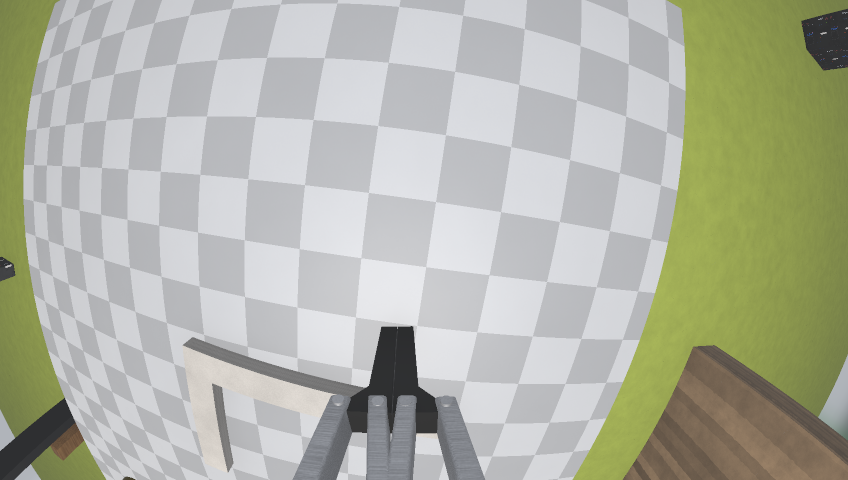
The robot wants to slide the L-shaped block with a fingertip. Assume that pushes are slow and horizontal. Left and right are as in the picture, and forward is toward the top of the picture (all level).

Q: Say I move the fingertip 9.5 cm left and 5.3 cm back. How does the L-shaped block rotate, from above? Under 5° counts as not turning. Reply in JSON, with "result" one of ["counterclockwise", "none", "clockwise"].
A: {"result": "none"}
